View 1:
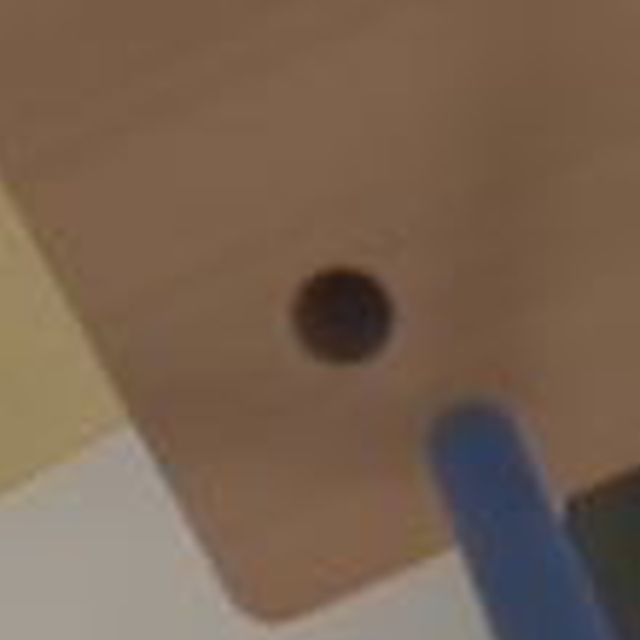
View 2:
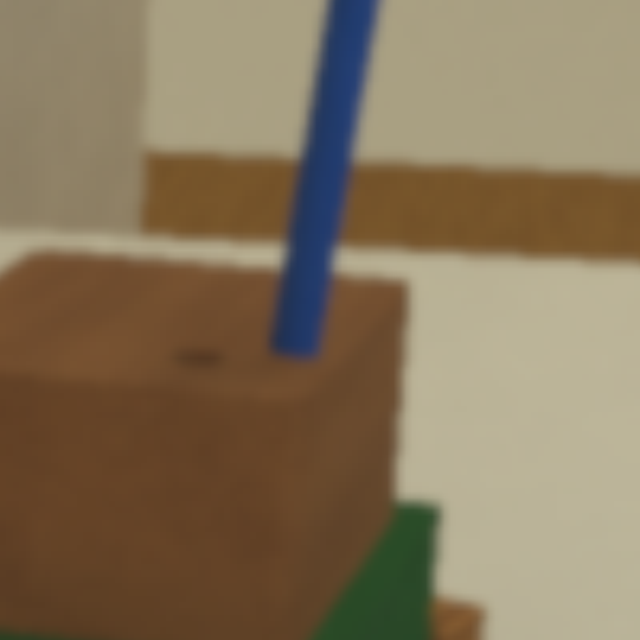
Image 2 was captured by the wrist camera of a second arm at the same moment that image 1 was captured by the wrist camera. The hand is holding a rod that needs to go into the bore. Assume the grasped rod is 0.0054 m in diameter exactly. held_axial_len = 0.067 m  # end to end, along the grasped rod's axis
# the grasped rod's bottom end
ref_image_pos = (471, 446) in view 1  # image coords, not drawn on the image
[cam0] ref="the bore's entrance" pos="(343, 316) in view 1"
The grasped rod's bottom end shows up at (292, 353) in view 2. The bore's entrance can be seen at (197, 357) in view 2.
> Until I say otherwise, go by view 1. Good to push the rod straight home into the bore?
No. Tilt the rod's rear end 10° left, pivoting on its tip. Shift the rod 7.8 mm left and 6.4 mm toward the camera. Then slide it straight in.
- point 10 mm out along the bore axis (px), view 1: (331, 380)
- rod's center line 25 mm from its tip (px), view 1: (551, 636)
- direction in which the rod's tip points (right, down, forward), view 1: [-0.22, -0.31, 0.93]
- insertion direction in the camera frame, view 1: [-0.04, -0.30, 0.95]
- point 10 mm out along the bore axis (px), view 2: (200, 264)
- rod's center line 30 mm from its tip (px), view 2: (342, 62)
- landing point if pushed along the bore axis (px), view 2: (292, 359)
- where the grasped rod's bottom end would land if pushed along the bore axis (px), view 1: (472, 442)
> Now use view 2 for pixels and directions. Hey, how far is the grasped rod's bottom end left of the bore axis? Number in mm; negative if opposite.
-10.0
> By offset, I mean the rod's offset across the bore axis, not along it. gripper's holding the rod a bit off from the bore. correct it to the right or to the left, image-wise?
to the left
